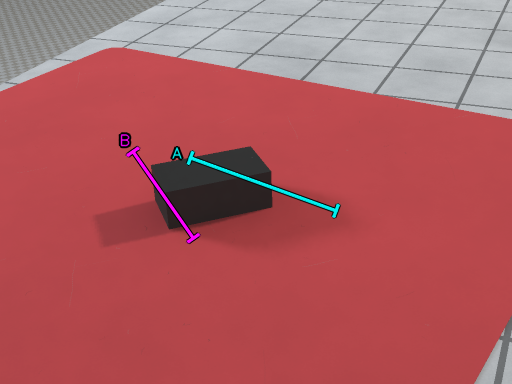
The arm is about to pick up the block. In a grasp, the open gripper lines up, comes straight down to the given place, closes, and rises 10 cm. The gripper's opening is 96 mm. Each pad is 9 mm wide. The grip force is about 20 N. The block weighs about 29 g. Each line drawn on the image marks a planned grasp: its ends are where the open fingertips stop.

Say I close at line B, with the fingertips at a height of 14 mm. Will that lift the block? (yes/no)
yes
